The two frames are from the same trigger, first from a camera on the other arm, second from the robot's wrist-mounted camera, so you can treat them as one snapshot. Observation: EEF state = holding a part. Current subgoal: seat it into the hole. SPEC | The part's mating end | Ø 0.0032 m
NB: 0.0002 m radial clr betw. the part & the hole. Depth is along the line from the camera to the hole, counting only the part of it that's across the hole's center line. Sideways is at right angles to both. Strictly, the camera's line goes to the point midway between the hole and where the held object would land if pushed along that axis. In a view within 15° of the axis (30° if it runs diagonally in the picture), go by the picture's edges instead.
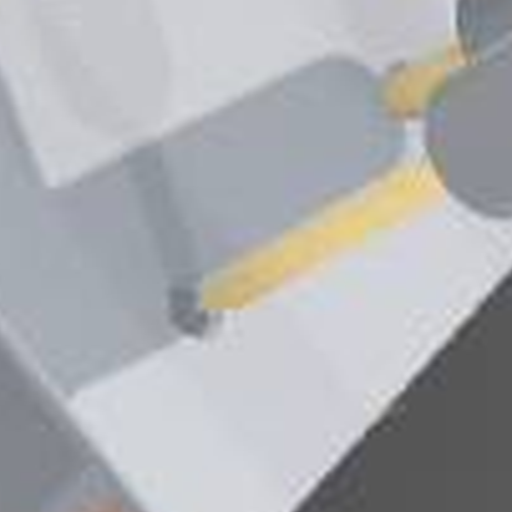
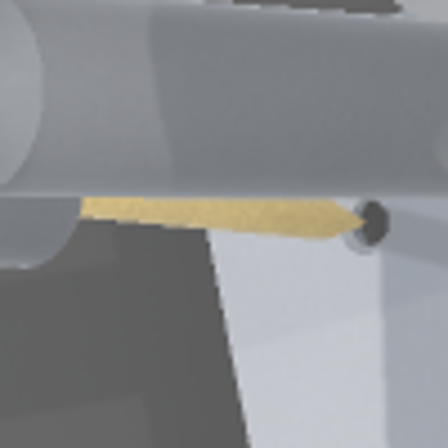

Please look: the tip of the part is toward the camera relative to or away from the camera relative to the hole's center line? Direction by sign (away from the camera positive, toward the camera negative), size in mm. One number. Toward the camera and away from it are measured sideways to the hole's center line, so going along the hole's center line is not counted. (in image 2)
0.0
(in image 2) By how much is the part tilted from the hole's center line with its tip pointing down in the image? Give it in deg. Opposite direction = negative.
+3.9
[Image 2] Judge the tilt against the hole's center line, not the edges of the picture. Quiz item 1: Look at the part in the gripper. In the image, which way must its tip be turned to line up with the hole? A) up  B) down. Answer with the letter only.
A
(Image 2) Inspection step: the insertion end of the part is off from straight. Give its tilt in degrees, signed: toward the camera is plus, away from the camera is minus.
-1.7°
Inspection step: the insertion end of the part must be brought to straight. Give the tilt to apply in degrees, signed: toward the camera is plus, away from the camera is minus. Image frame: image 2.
1.7°
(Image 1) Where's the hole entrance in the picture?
[194, 308]
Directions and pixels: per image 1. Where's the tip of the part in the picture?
[196, 308]
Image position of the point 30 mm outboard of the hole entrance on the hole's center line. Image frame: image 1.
[455, 176]
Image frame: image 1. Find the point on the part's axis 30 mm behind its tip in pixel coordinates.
[431, 175]
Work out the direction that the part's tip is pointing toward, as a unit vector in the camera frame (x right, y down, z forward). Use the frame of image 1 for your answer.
[-0.52, 0.30, 0.80]
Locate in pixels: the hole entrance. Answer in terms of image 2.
[363, 222]
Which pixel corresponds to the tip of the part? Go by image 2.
[362, 222]
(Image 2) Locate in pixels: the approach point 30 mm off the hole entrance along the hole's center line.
[86, 224]
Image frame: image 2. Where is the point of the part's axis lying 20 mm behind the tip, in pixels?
[190, 204]
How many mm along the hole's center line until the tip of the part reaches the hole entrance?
0.2 mm
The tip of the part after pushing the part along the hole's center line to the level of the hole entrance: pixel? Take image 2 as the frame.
[363, 222]
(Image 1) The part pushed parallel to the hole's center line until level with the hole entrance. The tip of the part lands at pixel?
[195, 308]
